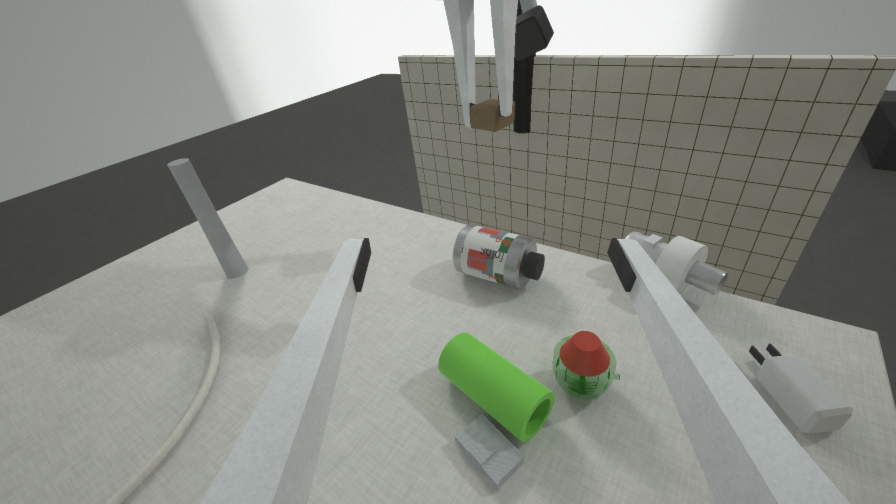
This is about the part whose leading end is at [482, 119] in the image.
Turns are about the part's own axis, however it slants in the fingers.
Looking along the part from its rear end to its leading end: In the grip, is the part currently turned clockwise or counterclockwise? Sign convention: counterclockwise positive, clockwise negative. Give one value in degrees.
23

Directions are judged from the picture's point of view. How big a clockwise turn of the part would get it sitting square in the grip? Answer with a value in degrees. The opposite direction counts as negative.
-23

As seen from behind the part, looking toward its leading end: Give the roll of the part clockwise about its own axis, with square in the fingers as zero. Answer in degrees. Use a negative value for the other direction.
-23

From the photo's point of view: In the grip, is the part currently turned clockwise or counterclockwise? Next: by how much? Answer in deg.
Clockwise, 23°
